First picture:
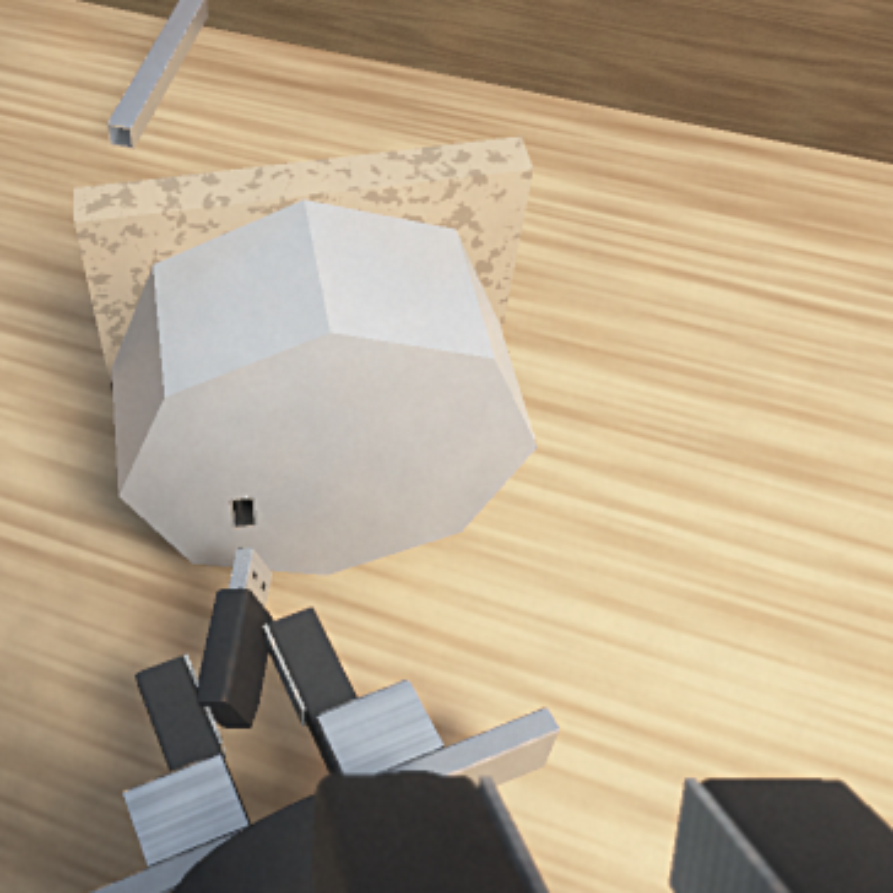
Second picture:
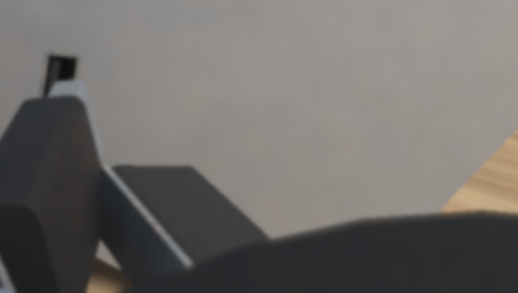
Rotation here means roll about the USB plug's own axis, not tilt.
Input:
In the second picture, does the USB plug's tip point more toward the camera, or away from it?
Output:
Away

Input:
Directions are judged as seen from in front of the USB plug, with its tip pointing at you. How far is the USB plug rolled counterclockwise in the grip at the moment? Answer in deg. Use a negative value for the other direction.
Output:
-22
